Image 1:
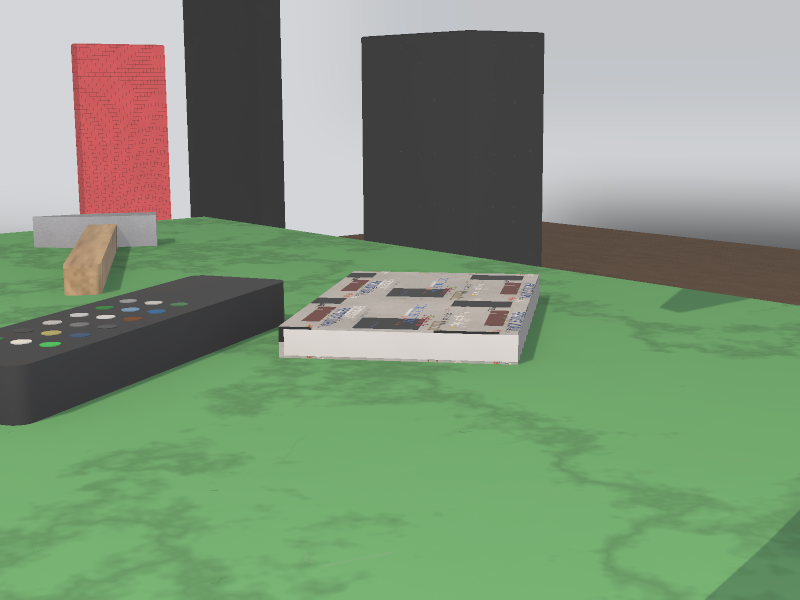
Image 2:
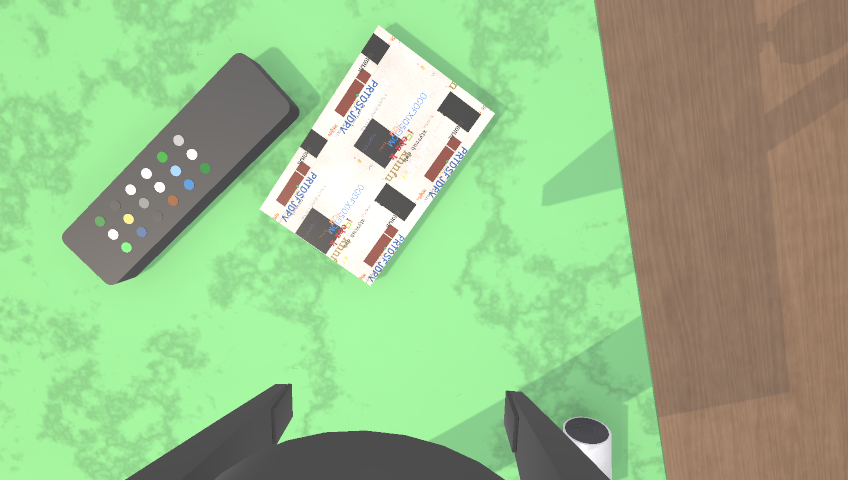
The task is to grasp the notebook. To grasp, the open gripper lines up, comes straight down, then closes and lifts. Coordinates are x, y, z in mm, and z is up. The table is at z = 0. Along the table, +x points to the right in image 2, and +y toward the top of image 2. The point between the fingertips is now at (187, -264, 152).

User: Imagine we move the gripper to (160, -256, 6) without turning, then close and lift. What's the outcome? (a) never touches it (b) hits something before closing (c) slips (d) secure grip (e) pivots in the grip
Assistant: c
